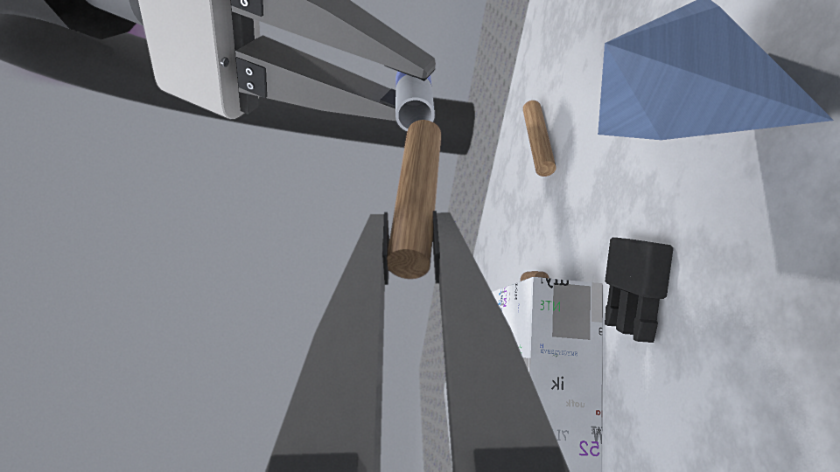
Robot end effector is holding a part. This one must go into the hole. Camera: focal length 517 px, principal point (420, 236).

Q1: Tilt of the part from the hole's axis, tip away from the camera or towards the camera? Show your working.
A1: If it were straight, the part would be seen about 31° from end-on
It's seen about 34° from end-on
Its tail end leans 34 - 31 = 3° away from the camera, so its tip points towards the camera
Final answer: towards

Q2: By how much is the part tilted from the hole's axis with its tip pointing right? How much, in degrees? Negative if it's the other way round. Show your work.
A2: Tip at (424, 134)
50 mm back along its center line: (413, 220)
If it were straight, that would be at (429, 214)
The difference has a component of 16.4 px left
At about 3.08 px/mm, that's 16.4 / 3.08 = 5.3 mm
Its tail end leans asin(5.3 / 50) = 6° that way, so its tip points right
Final answer: 6

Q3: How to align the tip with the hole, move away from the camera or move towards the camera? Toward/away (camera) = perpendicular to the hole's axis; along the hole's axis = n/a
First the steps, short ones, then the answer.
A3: Tip at (424, 134), hole at (415, 115)
Gap along the axis ≈ 20.7 mm
Pushed straight in, it lands at (422, 109)
Its miss has a component of 5.7 px towards the camera
Scale that way ≈ 2.12 px/mm
Offset = 5.7 / 2.12 = 2.7 mm
Final answer: away

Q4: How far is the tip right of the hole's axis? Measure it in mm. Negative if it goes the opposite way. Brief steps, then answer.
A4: Tip at (424, 134), hole at (415, 115)
Gap along the axis ≈ 20.7 mm
Pushed straight in, it lands at (422, 109)
Its miss has a component of 7.7 px right
Scale that way ≈ 2.34 px/mm
Offset = 7.7 / 2.34 = 3.3 mm
Final answer: 3.3

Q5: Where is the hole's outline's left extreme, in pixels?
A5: (398, 116)

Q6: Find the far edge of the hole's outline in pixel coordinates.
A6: (415, 130)

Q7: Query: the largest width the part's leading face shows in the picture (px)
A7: 34 px

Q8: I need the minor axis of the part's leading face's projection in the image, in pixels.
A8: 29 px

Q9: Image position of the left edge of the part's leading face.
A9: (407, 134)

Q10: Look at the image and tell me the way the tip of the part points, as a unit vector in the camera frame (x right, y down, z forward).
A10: [0.08, -0.70, 0.71]

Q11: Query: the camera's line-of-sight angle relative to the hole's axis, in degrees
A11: 29°

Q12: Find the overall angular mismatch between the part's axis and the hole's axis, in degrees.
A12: 7°
